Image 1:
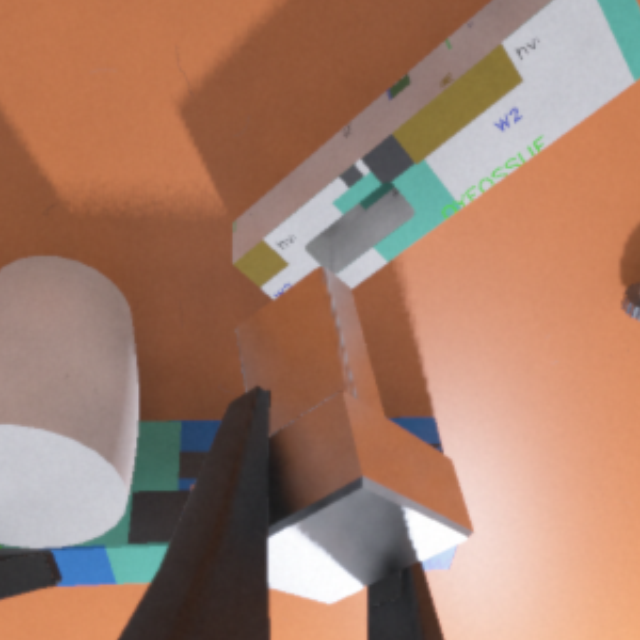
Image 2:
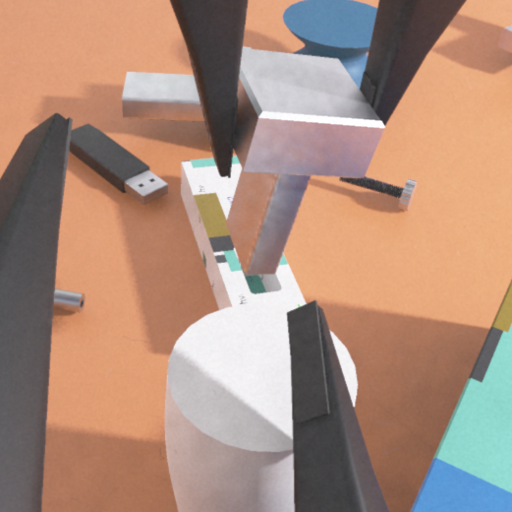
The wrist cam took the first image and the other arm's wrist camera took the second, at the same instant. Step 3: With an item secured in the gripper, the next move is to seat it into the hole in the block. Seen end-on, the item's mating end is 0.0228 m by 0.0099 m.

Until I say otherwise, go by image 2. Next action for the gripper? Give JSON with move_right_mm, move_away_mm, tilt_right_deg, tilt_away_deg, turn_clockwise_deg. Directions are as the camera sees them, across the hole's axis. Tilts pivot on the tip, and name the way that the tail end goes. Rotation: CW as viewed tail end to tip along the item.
{"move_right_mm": 2.7, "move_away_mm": 15.2, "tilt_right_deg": -10, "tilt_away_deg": -2, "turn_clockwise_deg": 0}
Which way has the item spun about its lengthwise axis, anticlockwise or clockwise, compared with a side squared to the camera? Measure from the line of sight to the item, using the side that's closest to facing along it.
Anticlockwise
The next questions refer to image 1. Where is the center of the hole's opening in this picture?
[359, 230]
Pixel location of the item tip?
[292, 310]
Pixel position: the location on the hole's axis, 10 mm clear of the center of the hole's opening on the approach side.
[364, 259]
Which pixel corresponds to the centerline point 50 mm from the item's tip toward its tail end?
[341, 540]
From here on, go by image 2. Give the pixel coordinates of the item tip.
[250, 246]
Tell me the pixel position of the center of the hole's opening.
[257, 267]
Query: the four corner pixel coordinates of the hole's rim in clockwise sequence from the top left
[232, 246], [262, 242], [283, 290], [251, 294]
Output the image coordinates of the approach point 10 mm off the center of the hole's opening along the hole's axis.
[259, 243]
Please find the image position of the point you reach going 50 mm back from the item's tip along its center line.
[300, 91]
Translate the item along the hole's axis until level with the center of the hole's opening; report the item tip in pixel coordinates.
[245, 300]
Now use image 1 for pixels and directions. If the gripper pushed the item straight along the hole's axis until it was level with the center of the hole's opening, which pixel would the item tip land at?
[287, 245]
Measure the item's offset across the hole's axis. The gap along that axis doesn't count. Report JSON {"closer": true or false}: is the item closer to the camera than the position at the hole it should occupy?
{"closer": false}
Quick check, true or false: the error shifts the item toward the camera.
False
